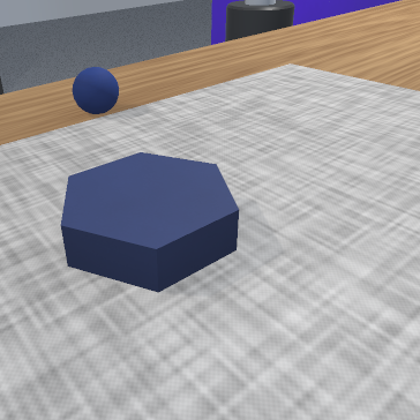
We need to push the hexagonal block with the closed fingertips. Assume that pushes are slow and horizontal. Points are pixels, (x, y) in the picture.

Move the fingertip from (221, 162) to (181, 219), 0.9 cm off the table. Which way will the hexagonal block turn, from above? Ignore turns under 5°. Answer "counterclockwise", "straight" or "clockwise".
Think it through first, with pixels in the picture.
In the picture, it goes mostly down.
The center of mass is at (148, 211).
The push's line passes right of the center of mass.
Pushing down, right of the center of mass, turns it clockwise.
Answer: clockwise
